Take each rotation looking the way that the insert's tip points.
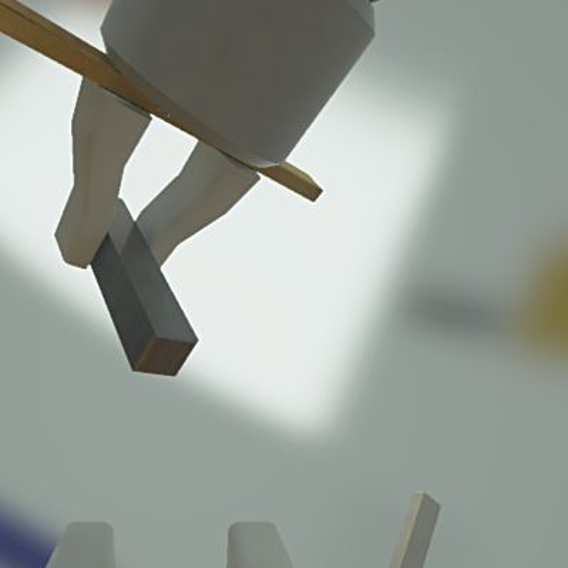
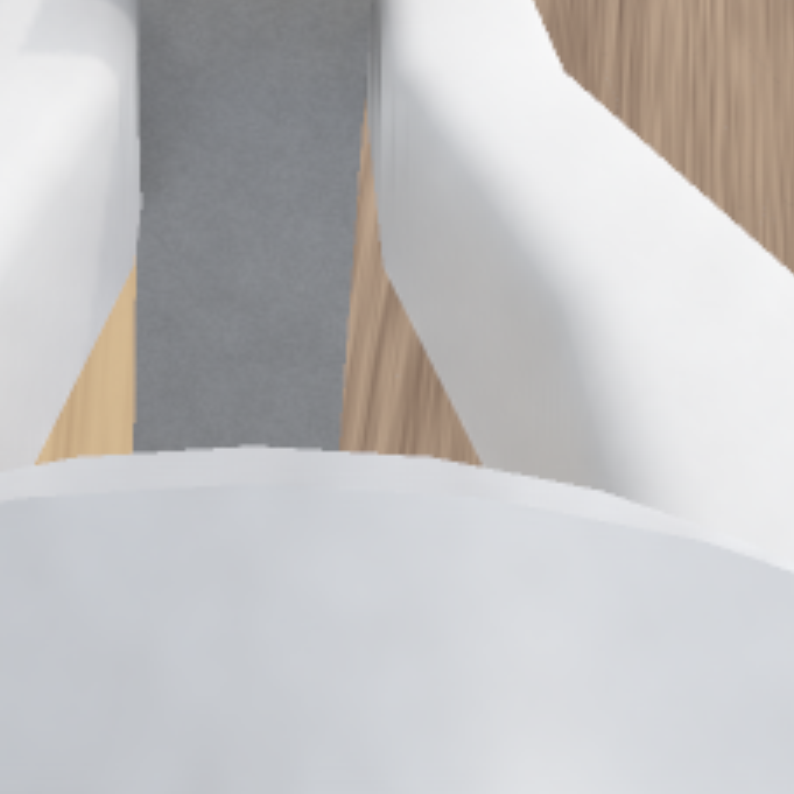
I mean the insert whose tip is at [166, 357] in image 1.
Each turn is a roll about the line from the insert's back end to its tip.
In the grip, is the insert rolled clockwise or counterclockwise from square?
Clockwise
